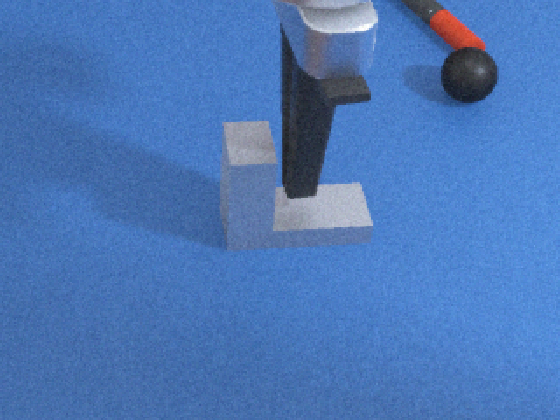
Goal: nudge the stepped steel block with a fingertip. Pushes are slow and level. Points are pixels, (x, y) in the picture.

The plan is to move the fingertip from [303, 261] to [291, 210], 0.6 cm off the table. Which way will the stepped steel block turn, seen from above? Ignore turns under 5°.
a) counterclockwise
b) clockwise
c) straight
a
